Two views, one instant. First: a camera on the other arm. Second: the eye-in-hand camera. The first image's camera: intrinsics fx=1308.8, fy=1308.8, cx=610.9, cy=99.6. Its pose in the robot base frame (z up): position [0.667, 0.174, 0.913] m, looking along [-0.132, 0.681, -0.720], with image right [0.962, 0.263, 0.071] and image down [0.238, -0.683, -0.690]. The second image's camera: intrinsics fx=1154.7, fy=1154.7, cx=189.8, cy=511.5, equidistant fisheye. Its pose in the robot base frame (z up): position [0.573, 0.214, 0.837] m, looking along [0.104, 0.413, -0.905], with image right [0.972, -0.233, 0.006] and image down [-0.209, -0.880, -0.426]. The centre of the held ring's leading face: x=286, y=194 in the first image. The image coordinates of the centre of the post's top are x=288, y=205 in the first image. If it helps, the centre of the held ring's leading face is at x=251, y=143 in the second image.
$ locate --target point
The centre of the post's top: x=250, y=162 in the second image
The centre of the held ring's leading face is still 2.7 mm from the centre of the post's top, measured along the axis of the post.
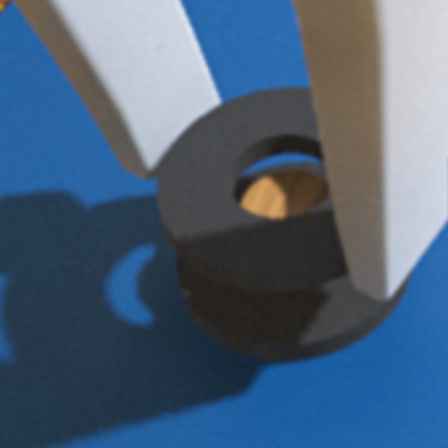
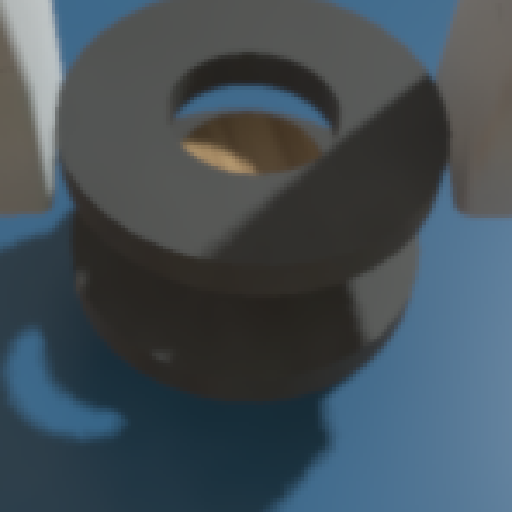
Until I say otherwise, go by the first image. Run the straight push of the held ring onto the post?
Yes. It's lined up and straight, so slide it straight on.
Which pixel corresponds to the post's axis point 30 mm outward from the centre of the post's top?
x=265, y=66
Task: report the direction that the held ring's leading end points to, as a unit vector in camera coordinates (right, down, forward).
[-0.08, 0.69, 0.72]
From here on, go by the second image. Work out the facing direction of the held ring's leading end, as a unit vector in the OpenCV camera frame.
[-0.01, 0.42, 0.91]
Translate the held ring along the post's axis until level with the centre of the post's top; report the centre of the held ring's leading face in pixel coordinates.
x=250, y=162
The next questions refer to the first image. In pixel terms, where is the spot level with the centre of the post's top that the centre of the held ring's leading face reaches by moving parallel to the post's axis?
x=288, y=205
